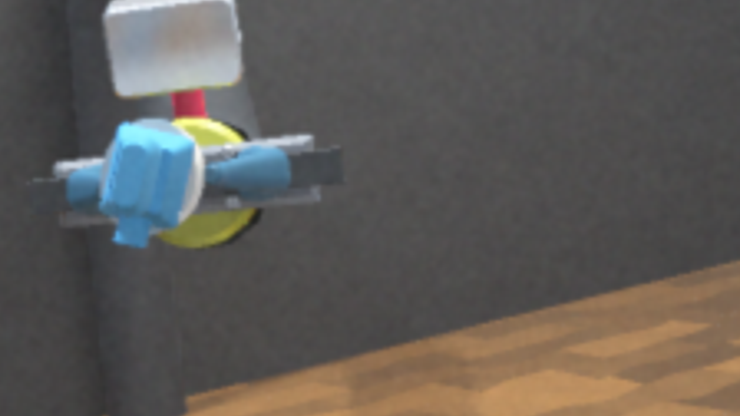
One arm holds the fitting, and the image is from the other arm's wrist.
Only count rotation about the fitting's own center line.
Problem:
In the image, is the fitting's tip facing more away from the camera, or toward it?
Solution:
Toward
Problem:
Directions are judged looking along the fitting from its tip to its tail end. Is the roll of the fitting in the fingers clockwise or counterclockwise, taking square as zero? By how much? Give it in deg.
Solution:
Clockwise, 19 deg
